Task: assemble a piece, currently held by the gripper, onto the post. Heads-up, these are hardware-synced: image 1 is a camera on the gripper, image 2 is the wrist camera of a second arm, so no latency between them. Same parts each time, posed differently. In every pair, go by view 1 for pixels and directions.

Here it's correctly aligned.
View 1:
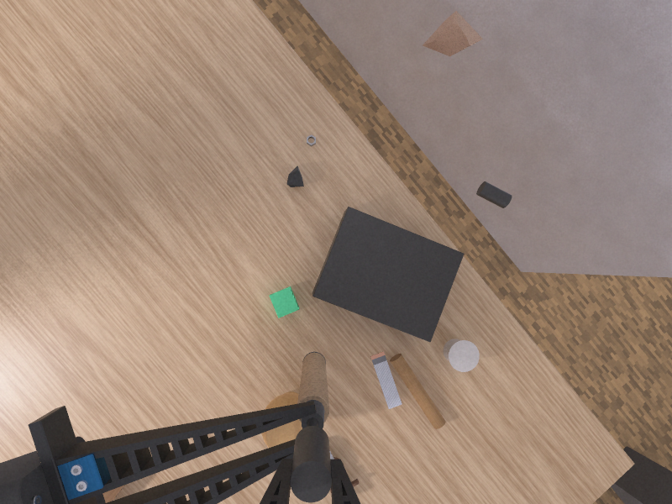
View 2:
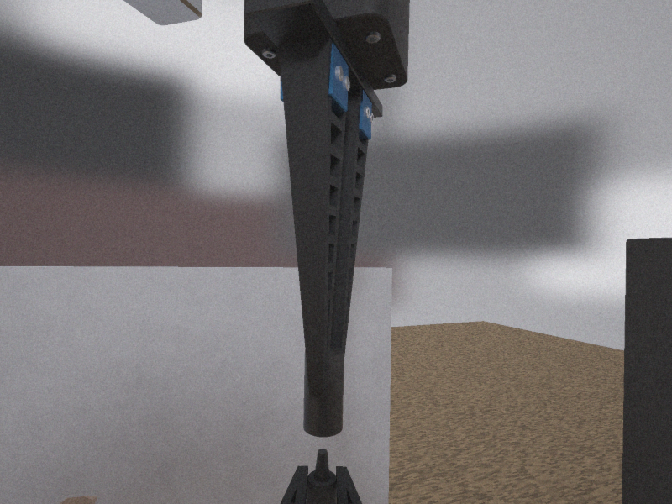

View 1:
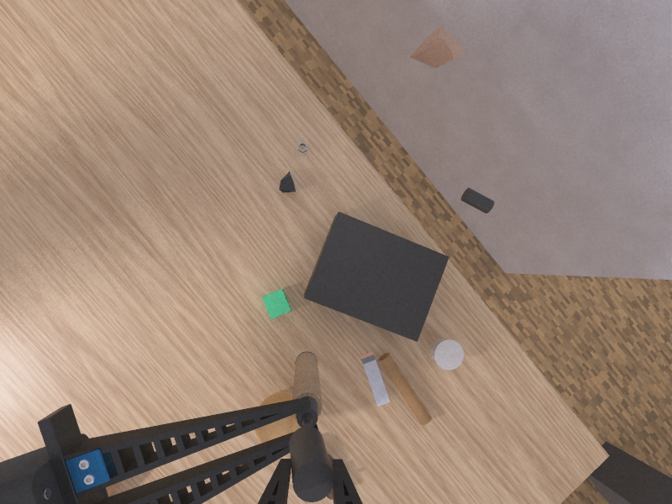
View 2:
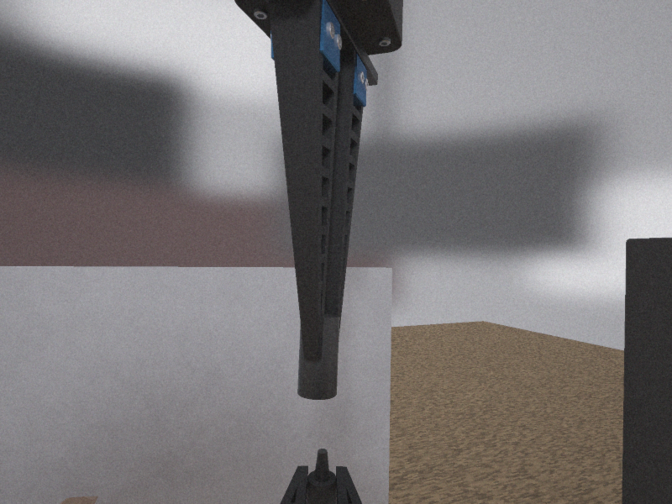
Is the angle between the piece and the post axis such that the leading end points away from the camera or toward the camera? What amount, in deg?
0°
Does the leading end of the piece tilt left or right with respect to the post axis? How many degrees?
5° left
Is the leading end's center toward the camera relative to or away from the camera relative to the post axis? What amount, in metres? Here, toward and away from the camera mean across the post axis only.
0.0027 m toward
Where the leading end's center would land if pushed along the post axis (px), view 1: [306, 422]
